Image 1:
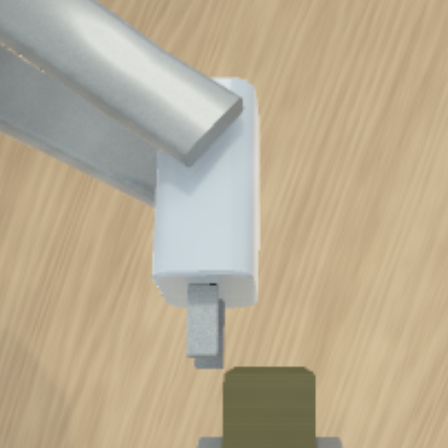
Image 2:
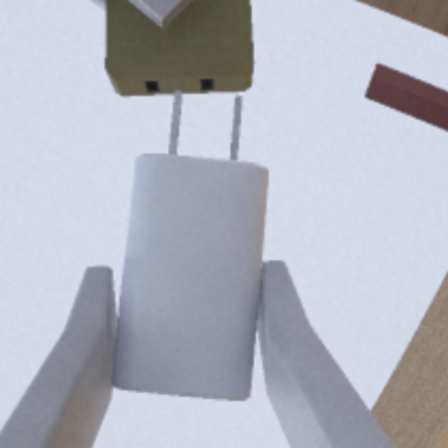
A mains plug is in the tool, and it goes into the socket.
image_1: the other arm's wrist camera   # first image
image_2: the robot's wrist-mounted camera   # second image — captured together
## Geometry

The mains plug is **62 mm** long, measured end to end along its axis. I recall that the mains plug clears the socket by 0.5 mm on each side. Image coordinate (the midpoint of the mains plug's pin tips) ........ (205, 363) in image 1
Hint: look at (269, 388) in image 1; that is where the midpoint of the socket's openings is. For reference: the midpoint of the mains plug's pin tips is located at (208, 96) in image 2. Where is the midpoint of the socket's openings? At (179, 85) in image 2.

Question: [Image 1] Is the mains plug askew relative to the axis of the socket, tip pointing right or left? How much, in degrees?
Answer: 0°
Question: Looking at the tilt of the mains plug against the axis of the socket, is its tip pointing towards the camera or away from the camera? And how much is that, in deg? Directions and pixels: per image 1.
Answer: away, 7°
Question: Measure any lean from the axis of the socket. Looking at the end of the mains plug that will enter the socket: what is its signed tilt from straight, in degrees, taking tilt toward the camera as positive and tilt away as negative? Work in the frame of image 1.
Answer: -7°
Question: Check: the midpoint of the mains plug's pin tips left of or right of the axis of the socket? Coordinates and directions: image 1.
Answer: left
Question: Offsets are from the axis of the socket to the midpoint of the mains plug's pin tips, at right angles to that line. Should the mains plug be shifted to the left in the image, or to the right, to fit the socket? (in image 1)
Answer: It should be shifted to the right.
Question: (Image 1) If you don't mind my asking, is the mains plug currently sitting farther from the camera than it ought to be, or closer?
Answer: farther
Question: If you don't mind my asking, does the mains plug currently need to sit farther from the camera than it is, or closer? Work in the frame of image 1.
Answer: closer
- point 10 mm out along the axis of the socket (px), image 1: (269, 341)
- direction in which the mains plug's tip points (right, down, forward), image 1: [0.00, 0.98, -0.20]
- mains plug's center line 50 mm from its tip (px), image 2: (186, 335)
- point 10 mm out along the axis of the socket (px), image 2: (180, 127)
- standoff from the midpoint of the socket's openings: 7.4 mm
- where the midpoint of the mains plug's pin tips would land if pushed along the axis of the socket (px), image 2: (207, 64)
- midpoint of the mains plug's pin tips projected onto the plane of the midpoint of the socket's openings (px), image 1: (204, 397)
